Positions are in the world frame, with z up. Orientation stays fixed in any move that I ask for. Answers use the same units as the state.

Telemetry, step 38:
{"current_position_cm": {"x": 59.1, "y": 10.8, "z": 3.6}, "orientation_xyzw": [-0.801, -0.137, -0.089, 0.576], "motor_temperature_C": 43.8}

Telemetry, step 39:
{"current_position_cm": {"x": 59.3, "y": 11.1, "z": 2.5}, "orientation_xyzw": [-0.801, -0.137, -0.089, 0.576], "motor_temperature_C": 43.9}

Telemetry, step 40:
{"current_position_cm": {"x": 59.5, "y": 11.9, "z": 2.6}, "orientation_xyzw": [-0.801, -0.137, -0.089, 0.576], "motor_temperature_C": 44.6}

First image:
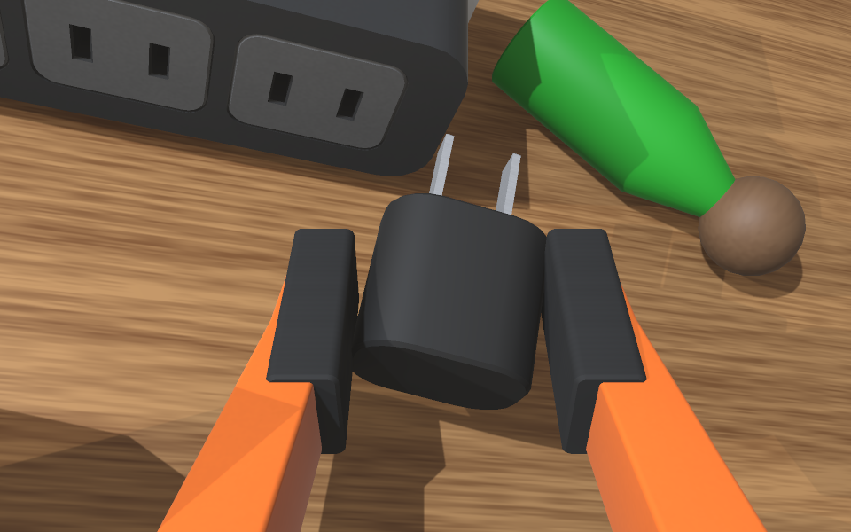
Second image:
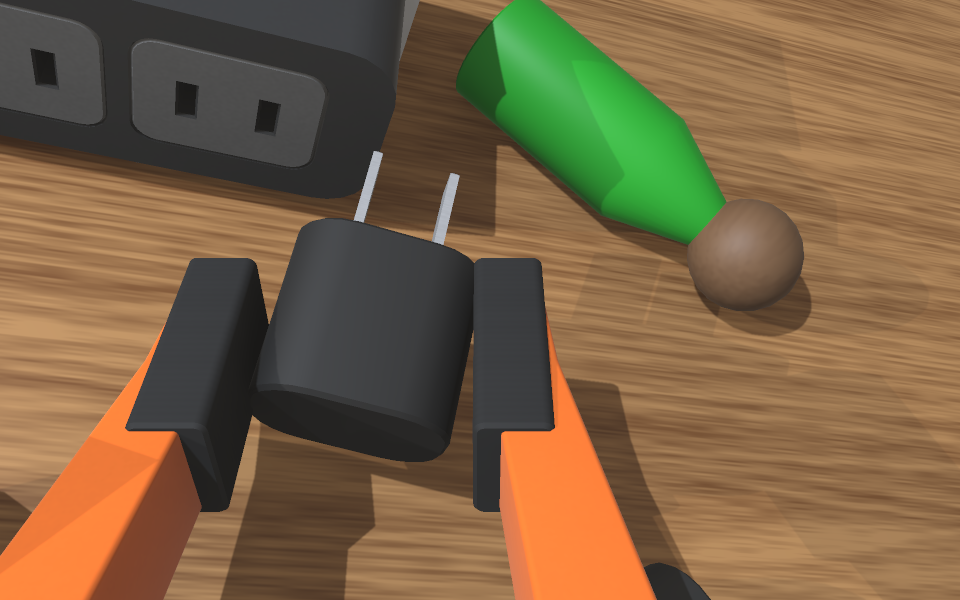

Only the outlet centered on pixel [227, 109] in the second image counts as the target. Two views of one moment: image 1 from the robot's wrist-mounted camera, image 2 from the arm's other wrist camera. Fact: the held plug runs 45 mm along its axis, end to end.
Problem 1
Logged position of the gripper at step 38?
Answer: {"x": 59.1, "y": 10.8, "z": 3.6}

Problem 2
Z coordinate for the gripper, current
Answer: 2.6

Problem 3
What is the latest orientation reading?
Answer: [-0.801, -0.137, -0.089, 0.576]
